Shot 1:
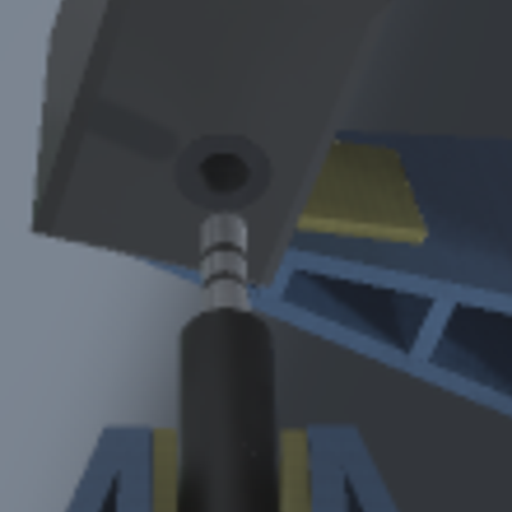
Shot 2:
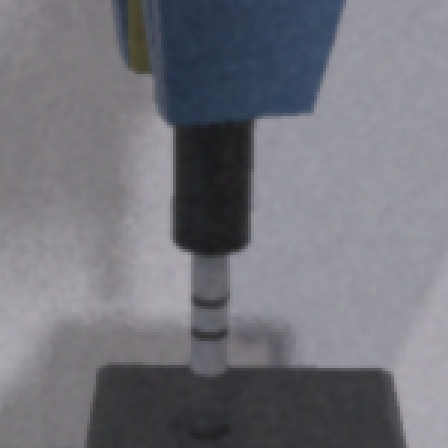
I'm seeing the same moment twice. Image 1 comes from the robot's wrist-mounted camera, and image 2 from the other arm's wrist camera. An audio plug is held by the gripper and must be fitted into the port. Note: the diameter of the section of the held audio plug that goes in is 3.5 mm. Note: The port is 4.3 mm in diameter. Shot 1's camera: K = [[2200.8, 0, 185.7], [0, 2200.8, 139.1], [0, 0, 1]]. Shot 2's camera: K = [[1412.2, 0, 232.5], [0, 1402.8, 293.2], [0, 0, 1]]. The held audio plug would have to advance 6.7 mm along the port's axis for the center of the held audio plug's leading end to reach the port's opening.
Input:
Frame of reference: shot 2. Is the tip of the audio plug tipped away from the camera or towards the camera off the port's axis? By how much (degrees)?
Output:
0°
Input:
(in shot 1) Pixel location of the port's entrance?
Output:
(222, 172)
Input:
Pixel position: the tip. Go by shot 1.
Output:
(223, 225)
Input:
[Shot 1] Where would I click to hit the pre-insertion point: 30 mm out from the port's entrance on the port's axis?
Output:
(226, 430)
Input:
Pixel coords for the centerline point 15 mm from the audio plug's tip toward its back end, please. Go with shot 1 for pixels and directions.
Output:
(226, 352)
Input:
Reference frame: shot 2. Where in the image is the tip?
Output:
(208, 370)
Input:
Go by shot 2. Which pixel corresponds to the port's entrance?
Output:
(208, 428)
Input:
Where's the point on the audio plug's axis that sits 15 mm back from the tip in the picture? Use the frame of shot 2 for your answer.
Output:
(211, 229)
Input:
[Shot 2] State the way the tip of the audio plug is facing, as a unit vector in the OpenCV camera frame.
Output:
[-0.03, 0.88, 0.47]
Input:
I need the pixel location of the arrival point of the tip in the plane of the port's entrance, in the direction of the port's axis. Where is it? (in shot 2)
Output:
(207, 428)
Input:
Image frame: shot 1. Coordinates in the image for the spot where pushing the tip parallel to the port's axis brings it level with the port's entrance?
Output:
(223, 174)
